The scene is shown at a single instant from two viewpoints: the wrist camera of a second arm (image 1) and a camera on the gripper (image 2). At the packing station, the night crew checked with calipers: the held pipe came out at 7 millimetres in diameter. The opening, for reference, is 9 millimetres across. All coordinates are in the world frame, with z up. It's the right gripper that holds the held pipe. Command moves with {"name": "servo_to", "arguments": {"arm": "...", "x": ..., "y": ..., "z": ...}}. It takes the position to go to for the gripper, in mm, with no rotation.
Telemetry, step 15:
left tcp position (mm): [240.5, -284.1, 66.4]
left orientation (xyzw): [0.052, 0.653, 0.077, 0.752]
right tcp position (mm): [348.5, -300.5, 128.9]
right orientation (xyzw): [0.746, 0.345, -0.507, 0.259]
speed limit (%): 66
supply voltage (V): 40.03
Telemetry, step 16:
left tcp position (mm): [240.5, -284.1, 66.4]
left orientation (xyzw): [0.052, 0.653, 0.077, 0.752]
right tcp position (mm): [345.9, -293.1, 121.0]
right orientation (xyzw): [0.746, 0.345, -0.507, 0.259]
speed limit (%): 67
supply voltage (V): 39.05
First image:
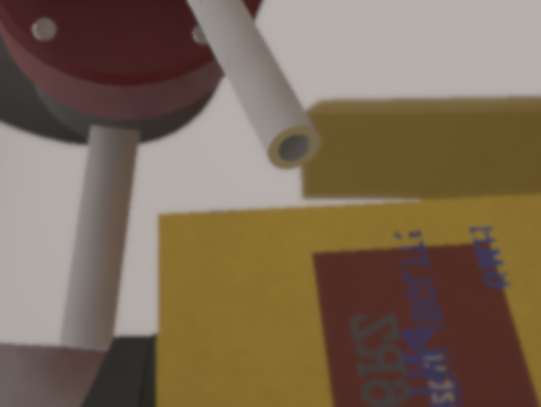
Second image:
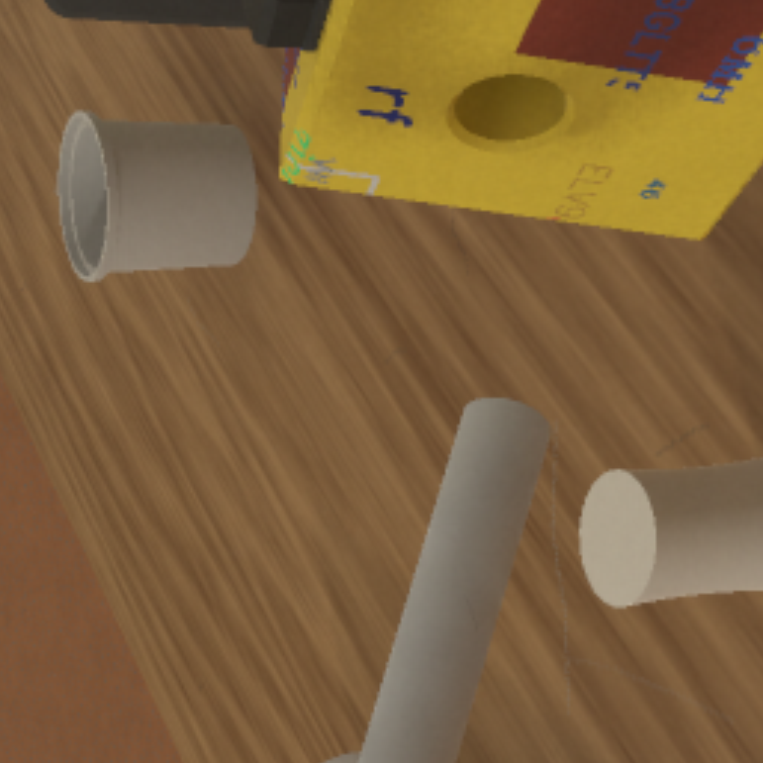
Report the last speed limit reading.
67%
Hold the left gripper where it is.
{"name": "servo_to", "arguments": {"arm": "left", "x": 240.5, "y": -284.1, "z": 66.4}}
